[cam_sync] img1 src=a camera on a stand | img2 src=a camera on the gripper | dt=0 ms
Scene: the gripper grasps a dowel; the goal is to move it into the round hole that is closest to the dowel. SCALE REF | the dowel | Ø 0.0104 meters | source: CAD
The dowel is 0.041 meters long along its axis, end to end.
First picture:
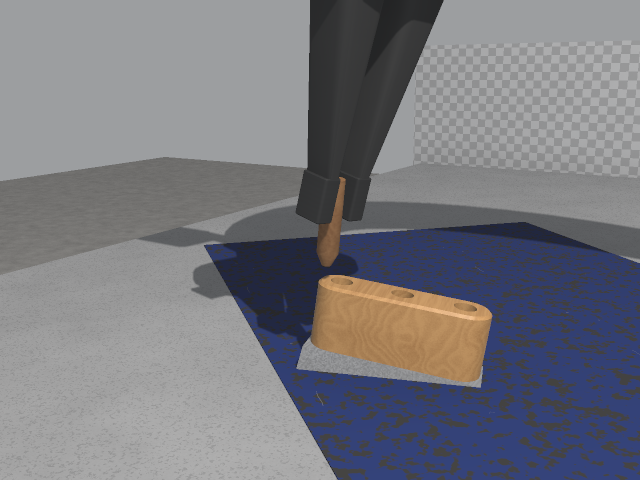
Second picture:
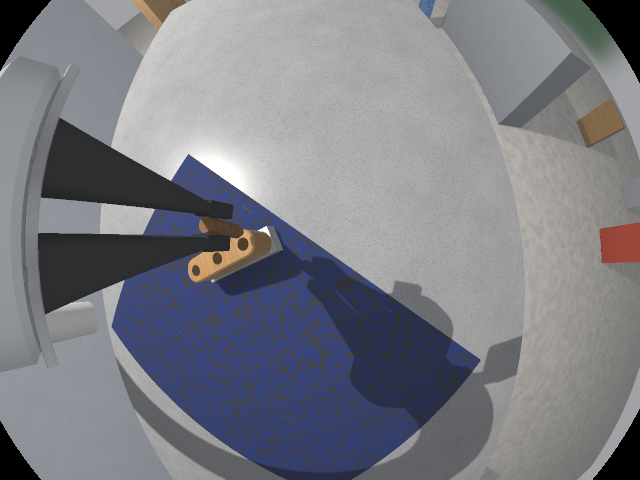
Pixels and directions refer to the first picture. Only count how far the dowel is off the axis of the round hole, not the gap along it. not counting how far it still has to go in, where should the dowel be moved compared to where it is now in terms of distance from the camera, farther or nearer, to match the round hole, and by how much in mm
farther, 4.8 mm

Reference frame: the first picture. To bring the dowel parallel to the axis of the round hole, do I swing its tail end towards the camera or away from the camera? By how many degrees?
3° away

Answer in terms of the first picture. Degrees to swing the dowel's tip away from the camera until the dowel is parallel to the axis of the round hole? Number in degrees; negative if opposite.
-3

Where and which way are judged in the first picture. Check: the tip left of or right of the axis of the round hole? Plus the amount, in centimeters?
0.83 cm left
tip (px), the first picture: (326, 264)
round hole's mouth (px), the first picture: (341, 281)
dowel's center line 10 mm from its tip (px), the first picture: (328, 244)
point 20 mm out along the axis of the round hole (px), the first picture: (347, 241)
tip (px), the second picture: (241, 232)
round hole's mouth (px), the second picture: (242, 244)
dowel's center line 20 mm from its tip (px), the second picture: (225, 228)
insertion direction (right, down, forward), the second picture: [0.24, 0.00, 0.97]
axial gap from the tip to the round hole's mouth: 0.85 cm
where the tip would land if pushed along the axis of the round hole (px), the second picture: (247, 233)
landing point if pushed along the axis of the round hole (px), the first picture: (324, 281)

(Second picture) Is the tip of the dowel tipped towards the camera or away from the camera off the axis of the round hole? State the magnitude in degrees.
0°
